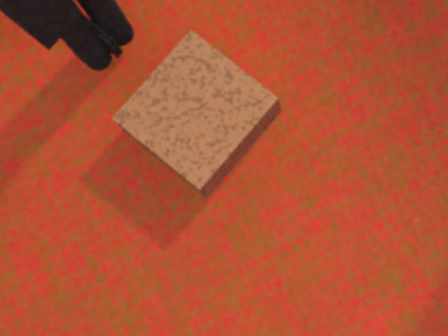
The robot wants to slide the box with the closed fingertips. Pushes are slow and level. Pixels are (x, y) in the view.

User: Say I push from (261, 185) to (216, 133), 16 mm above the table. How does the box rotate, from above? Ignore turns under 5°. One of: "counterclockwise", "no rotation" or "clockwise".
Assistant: no rotation
